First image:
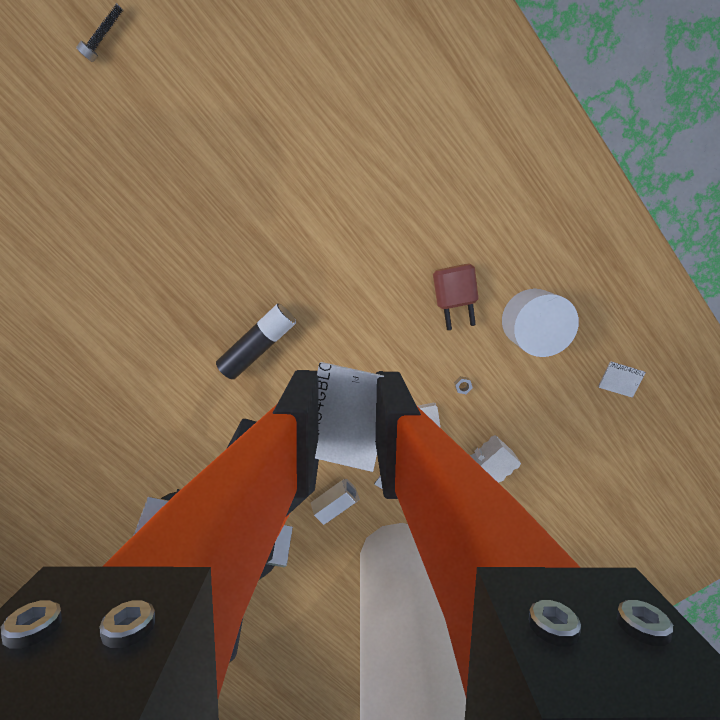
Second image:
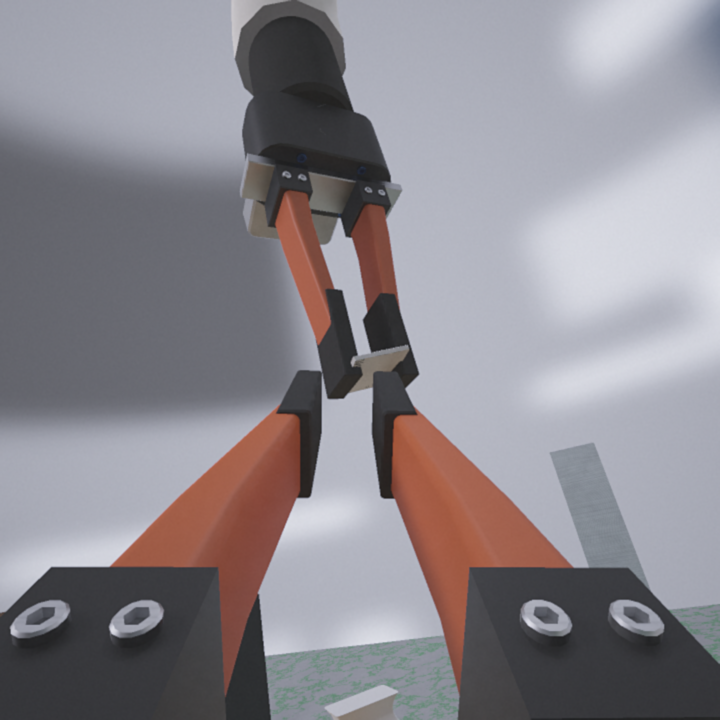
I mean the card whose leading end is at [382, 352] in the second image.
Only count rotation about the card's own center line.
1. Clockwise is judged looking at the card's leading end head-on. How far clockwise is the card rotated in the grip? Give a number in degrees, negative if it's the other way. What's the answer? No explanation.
-8

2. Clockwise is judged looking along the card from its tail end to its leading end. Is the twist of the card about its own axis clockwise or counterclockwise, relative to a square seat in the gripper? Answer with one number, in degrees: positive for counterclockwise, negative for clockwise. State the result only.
-8

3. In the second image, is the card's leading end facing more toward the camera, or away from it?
Toward

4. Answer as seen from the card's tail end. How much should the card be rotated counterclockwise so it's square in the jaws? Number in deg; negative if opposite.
+8

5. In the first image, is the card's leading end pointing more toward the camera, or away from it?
Away

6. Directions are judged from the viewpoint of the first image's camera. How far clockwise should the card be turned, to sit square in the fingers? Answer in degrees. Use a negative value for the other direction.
-8
